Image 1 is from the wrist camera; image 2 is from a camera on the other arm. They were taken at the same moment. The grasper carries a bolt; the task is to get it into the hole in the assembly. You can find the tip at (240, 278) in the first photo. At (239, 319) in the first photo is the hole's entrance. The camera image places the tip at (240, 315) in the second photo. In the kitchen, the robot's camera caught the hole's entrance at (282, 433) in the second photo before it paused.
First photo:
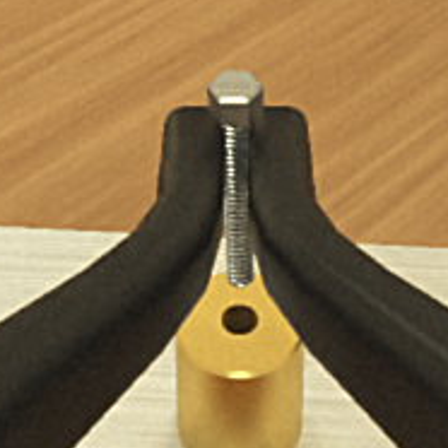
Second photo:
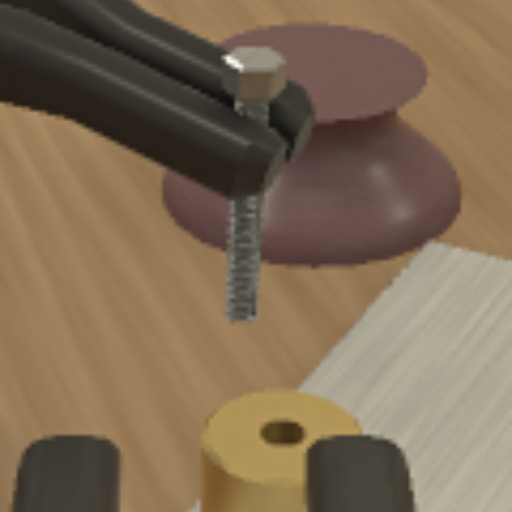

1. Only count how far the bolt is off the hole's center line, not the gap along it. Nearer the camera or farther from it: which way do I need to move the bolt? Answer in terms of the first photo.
Farther from it.
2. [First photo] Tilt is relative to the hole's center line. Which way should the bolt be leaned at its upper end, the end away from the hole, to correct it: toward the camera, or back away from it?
Toward the camera
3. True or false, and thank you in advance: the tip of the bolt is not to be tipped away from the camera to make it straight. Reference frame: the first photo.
False
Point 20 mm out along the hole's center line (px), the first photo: (240, 183)
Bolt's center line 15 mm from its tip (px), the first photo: (237, 165)
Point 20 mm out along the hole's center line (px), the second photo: (286, 234)
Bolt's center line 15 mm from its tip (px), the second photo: (249, 163)
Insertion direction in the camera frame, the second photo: [-0.01, 0.94, 0.33]
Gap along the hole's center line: 11.0 mm
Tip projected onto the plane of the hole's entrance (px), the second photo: (239, 422)
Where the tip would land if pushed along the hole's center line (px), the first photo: (240, 351)
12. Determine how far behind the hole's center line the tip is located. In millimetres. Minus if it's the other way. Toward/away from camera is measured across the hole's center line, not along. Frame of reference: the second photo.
+1.6
